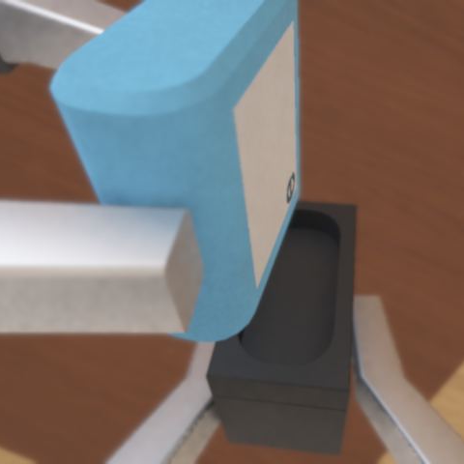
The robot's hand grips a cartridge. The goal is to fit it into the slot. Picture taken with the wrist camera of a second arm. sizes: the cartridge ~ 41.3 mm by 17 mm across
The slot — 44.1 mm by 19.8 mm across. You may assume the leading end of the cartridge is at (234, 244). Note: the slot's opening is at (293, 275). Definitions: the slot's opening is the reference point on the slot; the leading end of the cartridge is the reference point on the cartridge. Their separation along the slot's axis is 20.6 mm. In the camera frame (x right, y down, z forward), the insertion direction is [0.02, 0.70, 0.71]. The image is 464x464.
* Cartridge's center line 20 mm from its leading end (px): (218, 152)
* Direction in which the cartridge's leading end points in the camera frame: [0.02, 0.70, 0.71]
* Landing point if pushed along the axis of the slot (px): (245, 309)
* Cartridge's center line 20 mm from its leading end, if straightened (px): (218, 152)
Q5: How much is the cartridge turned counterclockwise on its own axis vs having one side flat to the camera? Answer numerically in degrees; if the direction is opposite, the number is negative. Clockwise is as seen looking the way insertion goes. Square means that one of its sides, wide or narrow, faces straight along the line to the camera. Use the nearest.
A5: -27
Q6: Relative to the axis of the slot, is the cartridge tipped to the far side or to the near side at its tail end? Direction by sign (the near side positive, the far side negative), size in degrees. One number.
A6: 0
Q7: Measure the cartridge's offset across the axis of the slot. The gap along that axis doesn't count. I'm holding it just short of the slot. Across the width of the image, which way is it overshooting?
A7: To the left.
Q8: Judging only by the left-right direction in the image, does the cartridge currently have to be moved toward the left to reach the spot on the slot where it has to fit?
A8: No
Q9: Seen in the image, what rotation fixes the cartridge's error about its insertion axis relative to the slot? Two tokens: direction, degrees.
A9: anticlockwise 7
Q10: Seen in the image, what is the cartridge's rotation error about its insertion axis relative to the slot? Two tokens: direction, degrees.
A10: clockwise 7
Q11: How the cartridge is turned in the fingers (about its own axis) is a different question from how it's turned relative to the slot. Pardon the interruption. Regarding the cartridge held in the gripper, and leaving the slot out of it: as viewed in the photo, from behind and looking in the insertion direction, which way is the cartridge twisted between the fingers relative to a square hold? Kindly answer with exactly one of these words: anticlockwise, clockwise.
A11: clockwise
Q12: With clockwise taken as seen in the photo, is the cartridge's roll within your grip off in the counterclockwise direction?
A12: No
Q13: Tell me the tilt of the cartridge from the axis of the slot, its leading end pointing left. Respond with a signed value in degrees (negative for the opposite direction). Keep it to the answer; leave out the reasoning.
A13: 0
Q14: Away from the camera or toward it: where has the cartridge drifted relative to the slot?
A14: Toward it
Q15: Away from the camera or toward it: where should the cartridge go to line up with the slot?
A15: Away from it
